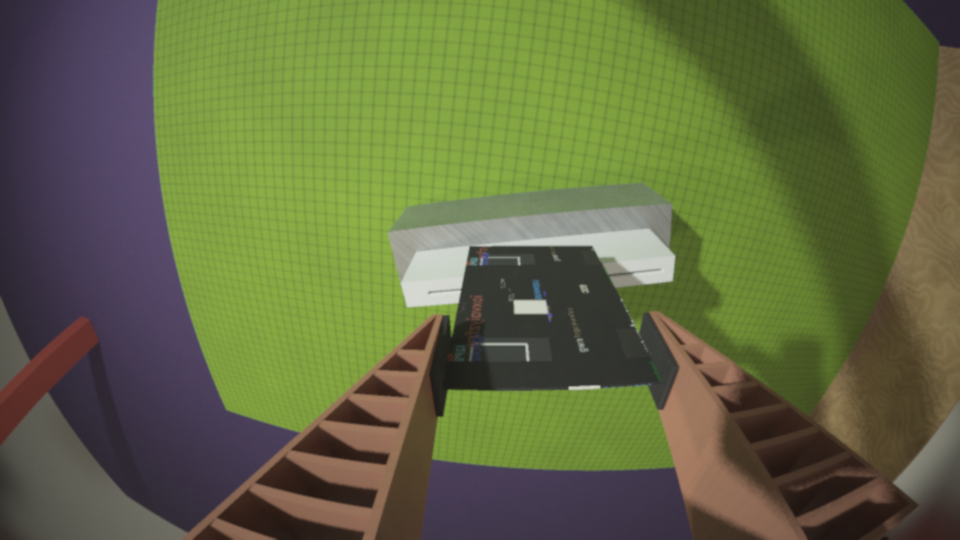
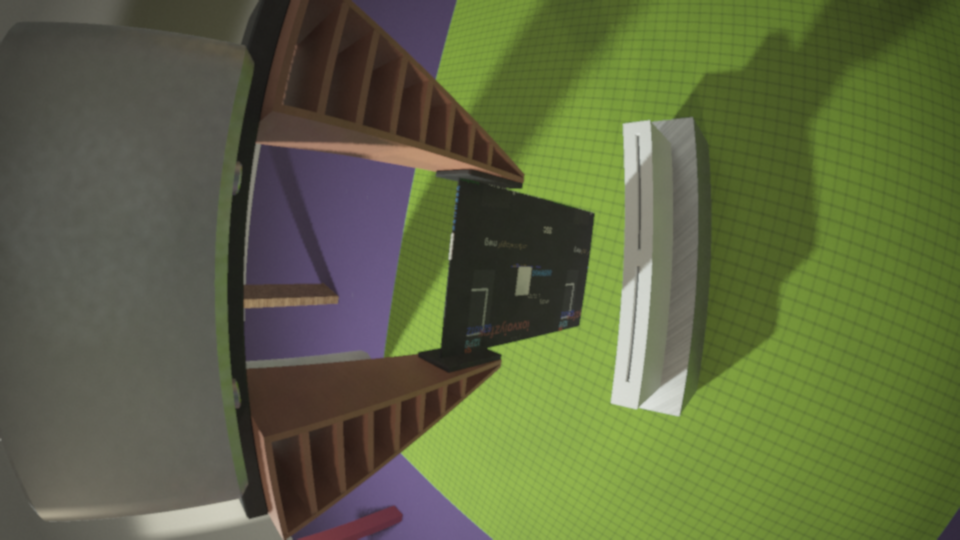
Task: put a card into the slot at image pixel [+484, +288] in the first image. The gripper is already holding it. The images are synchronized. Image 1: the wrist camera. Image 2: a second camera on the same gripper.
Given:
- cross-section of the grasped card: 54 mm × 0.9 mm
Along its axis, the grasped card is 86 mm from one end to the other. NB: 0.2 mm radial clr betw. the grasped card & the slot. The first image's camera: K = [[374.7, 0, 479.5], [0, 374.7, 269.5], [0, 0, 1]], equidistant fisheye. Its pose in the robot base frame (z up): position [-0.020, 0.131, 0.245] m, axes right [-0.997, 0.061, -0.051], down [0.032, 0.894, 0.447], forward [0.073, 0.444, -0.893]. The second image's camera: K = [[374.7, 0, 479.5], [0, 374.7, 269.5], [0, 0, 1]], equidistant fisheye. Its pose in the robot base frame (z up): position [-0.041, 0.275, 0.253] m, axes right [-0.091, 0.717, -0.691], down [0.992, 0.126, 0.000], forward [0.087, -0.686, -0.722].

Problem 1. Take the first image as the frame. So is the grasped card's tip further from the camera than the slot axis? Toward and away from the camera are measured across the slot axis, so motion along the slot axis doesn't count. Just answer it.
no
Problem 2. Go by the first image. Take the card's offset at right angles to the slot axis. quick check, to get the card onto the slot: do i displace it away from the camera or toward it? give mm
away from the camera, 24.4 mm
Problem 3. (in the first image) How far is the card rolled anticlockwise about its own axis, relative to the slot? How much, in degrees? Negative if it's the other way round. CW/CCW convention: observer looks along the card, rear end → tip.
-6
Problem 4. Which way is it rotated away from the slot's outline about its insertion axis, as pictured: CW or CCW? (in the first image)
CW
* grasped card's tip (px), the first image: (531, 246)
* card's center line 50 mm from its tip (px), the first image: (543, 308)
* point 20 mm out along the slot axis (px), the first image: (482, 310)
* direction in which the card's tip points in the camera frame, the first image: [0.05, -0.45, 0.89]
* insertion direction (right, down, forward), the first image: [0.05, -0.45, 0.89]
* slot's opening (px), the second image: (633, 324)
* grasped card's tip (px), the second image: (587, 270)
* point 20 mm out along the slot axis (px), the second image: (617, 330)
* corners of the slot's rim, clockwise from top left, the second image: (636, 268), (639, 268), (629, 378), (626, 378)
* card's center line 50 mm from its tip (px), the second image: (523, 270)
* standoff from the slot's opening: 7.4 mm
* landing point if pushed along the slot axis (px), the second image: (594, 270)
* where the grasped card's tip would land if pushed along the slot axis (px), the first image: (530, 239)
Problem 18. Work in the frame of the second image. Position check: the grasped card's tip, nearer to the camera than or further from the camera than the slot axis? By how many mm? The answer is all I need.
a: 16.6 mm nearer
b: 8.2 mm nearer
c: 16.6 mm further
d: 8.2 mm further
c
